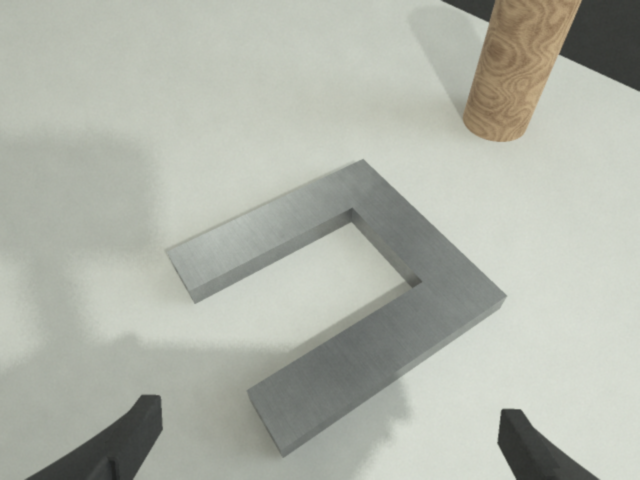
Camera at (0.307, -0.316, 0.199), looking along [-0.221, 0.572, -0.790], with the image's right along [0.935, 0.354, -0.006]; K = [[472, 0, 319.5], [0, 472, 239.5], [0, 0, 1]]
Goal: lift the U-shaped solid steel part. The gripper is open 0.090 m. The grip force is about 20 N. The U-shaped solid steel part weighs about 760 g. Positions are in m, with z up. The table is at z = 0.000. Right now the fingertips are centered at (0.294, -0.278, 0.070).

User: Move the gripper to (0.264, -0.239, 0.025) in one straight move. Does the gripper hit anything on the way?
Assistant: No.

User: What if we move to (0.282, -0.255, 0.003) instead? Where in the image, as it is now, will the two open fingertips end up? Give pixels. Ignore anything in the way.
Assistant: (210, 401) and (427, 409)
